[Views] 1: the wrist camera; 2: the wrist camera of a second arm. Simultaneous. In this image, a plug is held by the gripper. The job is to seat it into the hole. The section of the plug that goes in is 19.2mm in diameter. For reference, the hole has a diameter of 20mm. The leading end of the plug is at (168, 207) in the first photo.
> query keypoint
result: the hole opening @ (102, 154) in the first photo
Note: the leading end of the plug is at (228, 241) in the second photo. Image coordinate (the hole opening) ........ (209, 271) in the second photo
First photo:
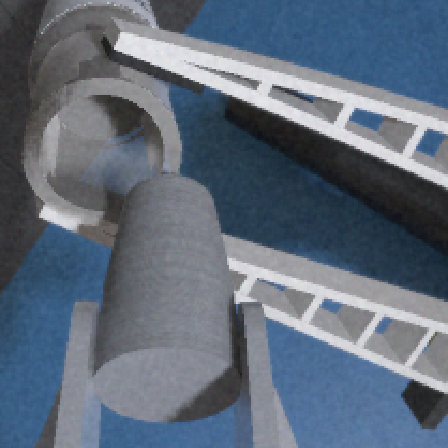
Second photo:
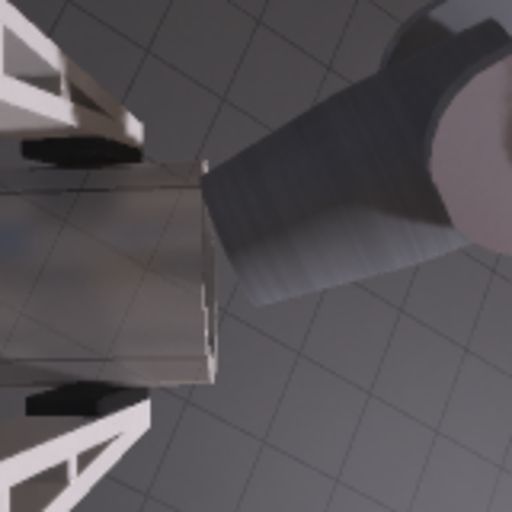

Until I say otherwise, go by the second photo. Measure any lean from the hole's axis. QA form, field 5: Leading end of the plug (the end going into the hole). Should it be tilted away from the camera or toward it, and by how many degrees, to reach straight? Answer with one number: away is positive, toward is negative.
-5°
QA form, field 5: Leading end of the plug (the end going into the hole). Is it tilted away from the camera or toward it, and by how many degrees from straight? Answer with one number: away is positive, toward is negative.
5°
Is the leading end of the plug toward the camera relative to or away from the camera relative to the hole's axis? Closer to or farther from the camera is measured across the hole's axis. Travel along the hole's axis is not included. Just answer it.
toward
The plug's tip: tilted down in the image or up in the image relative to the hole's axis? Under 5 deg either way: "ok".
down
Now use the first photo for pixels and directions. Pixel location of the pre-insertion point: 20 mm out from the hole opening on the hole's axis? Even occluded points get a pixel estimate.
(104, 209)
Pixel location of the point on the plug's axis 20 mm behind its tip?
(168, 308)
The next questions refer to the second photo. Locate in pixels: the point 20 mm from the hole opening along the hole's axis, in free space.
(385, 266)
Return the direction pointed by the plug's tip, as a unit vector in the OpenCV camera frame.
[-0.90, 0.41, 0.15]
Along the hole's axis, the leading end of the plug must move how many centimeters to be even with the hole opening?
0.29 cm
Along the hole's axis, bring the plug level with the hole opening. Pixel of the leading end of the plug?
(201, 241)
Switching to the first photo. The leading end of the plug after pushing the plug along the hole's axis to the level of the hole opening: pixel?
(167, 199)
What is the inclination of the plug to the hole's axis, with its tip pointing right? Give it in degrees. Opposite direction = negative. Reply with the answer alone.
7
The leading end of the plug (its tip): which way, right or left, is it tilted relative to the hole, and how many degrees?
Right, 7°
